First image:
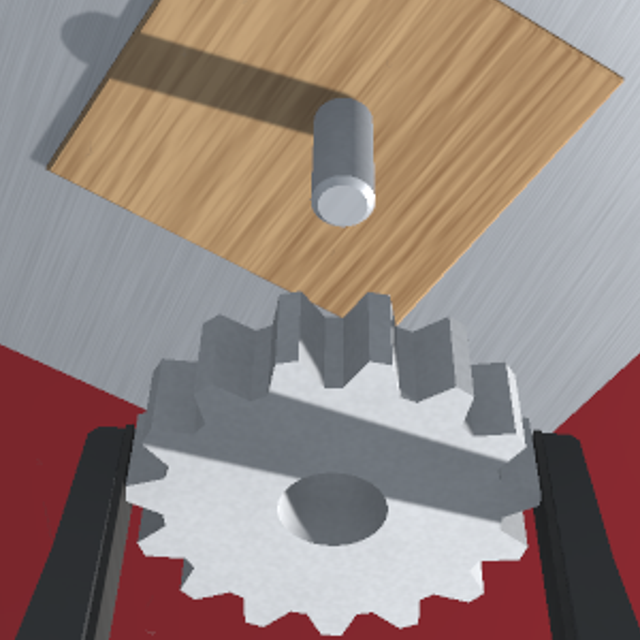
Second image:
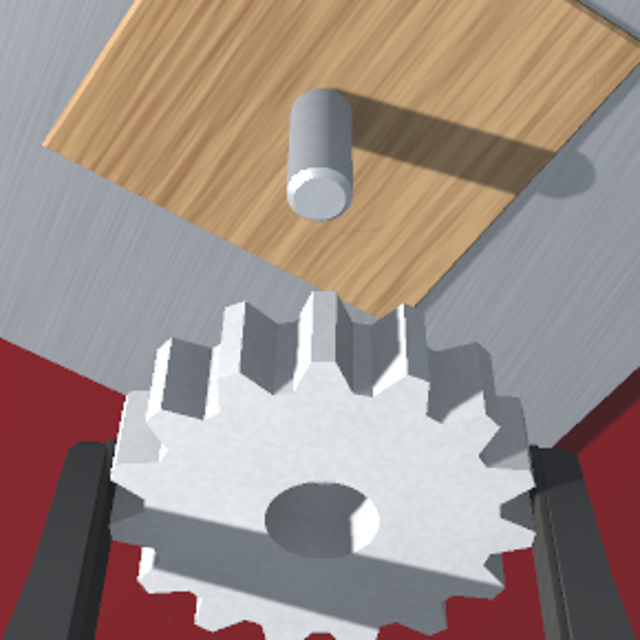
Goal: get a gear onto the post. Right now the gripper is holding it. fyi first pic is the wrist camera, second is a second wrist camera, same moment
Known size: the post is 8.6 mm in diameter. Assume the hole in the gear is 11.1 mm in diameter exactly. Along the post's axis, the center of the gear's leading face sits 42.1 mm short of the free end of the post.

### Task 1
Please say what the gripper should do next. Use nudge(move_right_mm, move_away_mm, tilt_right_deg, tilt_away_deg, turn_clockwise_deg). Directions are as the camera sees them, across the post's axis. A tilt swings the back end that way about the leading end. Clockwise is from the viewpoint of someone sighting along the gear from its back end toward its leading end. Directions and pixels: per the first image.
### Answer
nudge(0.9, 0.9, 0, 0, 0)
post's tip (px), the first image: [342, 205]
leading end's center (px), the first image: [333, 437]
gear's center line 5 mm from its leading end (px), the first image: [332, 474]
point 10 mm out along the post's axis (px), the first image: [342, 253]
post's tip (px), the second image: [319, 199]
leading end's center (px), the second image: [323, 447]
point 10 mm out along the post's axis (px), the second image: [318, 247]
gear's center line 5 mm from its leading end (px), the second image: [322, 484]
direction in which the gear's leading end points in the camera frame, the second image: [0.02, -0.58, 0.82]
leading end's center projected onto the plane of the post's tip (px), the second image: [326, 204]
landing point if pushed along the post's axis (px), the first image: [336, 200]
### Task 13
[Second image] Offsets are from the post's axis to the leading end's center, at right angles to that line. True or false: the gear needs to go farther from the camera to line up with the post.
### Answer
False
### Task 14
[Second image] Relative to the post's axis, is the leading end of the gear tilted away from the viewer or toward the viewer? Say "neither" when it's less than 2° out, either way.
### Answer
neither
